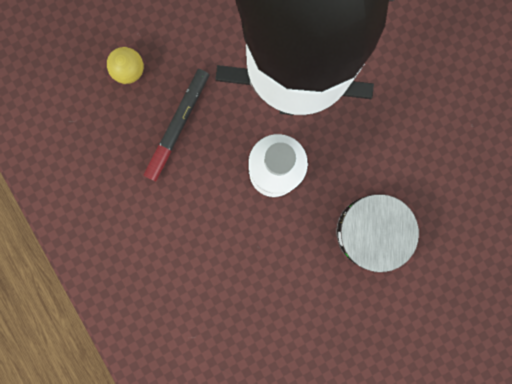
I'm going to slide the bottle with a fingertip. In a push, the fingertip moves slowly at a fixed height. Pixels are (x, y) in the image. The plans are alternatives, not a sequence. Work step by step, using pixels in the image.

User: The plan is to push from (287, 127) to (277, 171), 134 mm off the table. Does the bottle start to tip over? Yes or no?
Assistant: Center of mass: (276, 167)
The push is 134 mm up, and the edge of the base is 28 mm past the center of mass.
Tipping takes table friction over about 0.2, and most tables have more.
Answer: Yes

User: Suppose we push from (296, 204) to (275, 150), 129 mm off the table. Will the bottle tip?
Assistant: Center of mass: (276, 167)
The push is 129 mm up, and the edge of the base is 28 mm past the center of mass.
Tipping takes table friction over about 0.2, and most tables have more.
Answer: Yes.
